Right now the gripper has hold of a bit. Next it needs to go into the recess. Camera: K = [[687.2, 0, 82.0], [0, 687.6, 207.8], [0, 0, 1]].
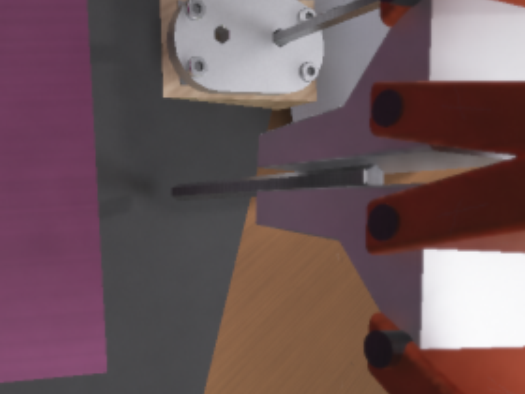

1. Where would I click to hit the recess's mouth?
[221, 34]
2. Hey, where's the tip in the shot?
[177, 192]
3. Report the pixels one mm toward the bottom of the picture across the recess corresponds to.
4.2
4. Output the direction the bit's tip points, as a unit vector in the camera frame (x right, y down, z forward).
[-0.28, 0.01, 0.96]
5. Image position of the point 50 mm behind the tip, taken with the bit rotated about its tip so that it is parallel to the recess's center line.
[317, 184]
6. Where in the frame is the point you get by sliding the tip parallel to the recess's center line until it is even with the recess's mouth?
[175, 192]
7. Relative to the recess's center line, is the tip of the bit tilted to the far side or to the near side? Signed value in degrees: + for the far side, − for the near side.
3.2
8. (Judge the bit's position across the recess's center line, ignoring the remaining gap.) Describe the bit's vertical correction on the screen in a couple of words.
Move it up
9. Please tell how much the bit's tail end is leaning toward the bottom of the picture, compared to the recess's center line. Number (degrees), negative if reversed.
-1.2
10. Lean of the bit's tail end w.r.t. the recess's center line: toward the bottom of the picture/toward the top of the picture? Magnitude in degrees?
Up, 1.2°
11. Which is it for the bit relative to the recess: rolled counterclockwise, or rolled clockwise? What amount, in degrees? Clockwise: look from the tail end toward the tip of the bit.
Unclear from this view: probably between 23.0° clockwise and 9.0° counterclockwise. A closer look or another angle would help.
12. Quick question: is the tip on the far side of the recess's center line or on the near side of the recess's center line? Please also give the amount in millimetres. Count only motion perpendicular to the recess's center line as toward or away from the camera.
Near side, 23.3 mm
